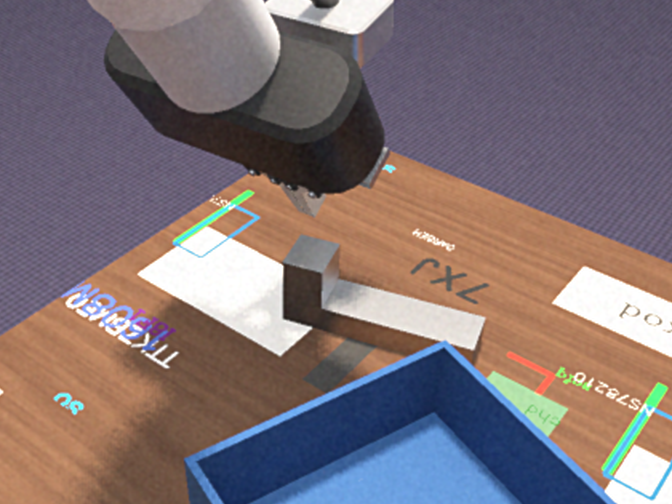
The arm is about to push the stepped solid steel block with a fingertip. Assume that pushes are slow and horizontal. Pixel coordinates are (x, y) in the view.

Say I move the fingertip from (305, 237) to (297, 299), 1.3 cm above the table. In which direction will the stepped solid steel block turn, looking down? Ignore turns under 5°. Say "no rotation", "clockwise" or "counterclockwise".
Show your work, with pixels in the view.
In the view, it goes mostly down.
The center of mass is at (364, 306).
The push's line passes left of the center of mass.
Pushing down, left of the center of mass, turns it counterclockwise.
Answer: counterclockwise
